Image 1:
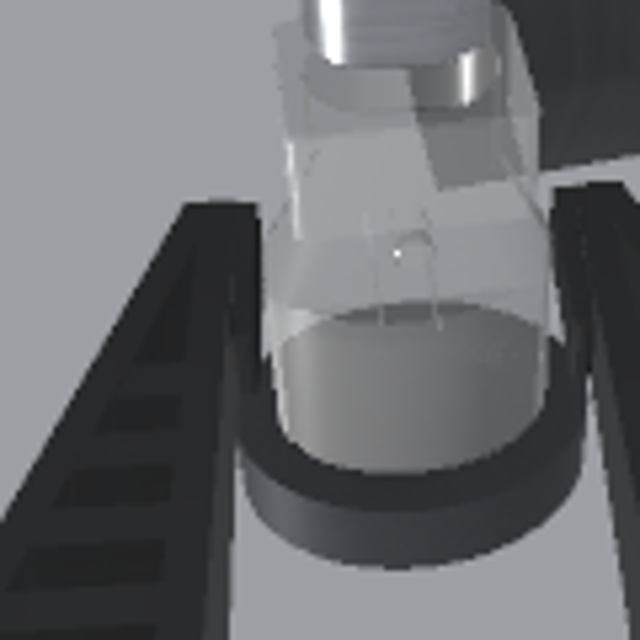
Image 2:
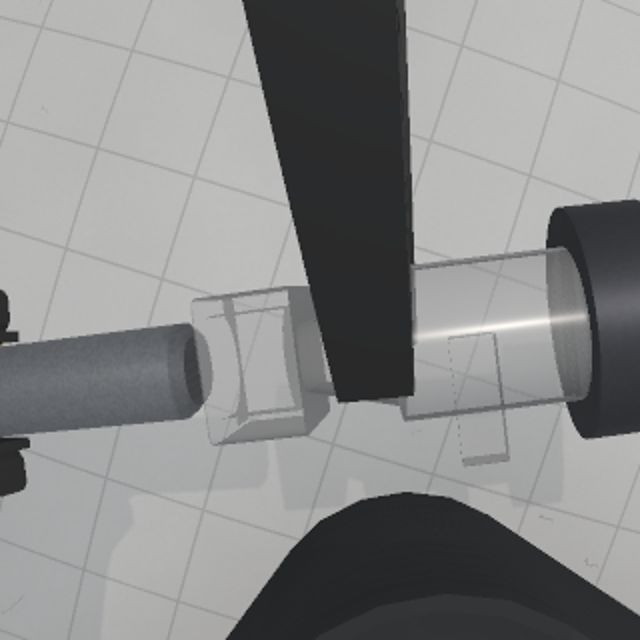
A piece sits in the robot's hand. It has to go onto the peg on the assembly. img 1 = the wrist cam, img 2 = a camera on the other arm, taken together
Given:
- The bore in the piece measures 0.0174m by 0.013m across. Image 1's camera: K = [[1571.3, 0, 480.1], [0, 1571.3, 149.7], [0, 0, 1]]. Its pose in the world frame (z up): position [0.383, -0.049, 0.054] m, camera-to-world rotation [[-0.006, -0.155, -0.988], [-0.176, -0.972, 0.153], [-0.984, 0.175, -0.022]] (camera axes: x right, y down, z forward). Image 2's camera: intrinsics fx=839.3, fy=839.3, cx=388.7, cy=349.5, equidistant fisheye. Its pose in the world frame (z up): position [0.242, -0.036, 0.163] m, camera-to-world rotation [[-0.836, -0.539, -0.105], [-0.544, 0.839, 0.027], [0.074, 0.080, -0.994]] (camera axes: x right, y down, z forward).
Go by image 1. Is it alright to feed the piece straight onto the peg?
No. Twist the piece 4.7 deg anticlockwise, as seen from its back end. Then slide it straight on.

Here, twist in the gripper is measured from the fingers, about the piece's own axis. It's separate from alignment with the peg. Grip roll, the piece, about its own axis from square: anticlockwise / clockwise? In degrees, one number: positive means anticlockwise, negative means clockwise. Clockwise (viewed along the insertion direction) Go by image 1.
-4.7
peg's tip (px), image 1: (398, 38)
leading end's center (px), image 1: (402, 66)
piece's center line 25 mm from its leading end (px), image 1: (408, 270)
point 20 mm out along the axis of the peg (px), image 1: (404, 207)
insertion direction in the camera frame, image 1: [0.00, -0.76, -0.66]
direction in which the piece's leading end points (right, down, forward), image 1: [0.01, -0.76, -0.65]
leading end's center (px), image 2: (222, 365)
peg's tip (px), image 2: (199, 368)
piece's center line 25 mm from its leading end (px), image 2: (417, 341)
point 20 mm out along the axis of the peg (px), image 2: (353, 351)
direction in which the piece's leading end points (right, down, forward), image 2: [-0.99, 0.12, 0.06]
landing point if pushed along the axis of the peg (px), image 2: (199, 368)
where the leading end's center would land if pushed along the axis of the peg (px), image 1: (401, 38)

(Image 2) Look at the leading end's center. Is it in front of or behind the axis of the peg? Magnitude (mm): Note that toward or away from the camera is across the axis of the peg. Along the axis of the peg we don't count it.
0.2 mm behind
